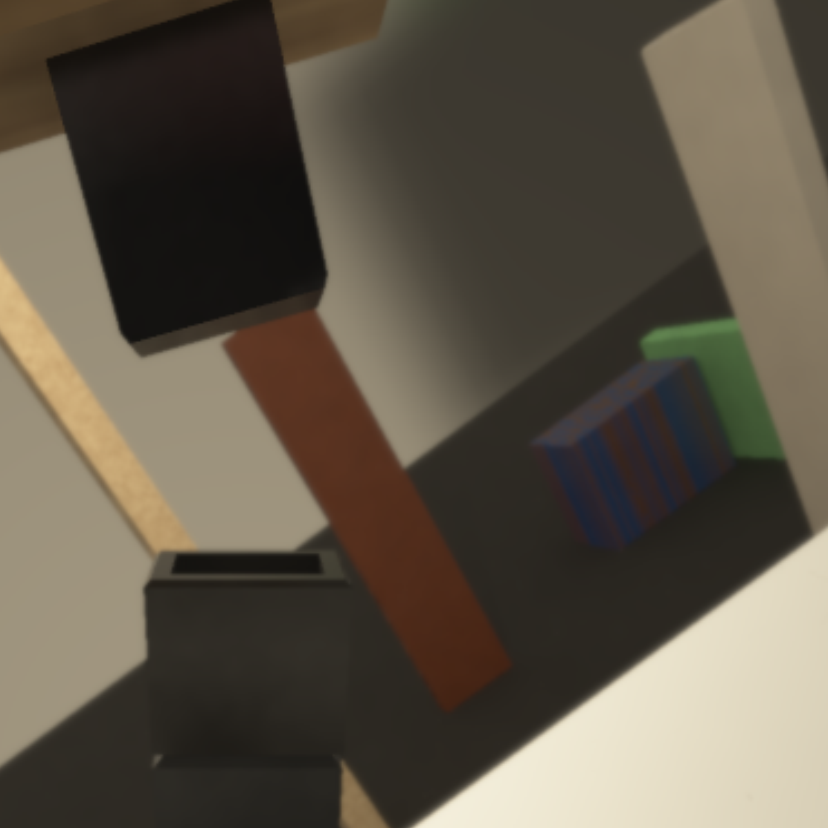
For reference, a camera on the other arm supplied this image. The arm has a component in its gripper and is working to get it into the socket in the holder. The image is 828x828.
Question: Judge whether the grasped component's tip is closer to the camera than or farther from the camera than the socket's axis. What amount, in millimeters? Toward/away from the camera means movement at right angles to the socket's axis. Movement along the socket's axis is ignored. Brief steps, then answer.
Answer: Tip at (227, 325), socket at (247, 563)
Gap along the axis ≈ 13.2 mm
Pushed straight in, it lands at (230, 632)
Its miss has a component of 68.0 px closer to the camera
Scale that way ≈ 4.94 px/mm
Offset = 68.0 / 4.94 = 13.8 mm
Answer: 13.8 mm closer
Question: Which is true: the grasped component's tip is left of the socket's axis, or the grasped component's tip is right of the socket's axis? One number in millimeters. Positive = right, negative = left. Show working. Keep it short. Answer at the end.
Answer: Tip at (227, 325), socket at (247, 563)
Gap along the axis ≈ 13.2 mm
Pushed straight in, it lands at (230, 632)
Its miss has a component of 17.6 px left
Scale that way ≈ 18.44 px/mm
Offset = 17.6 / 18.44 = 1.0 mm
Answer: -1.0
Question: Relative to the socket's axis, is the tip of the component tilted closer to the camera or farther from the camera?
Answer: Closer
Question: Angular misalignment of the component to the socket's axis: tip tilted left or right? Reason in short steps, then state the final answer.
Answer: Tip at (227, 325)
10 mm back along its center line: (161, 49)
If it were straight, that would be at (224, 24)
The difference has a component of 65.9 px left
At about 26.51 px/mm, that's 65.9 / 26.51 = 2.5 mm
Its rear end leans asin(2.5 / 10) = 14° that way, so its tip points right
Answer: Right
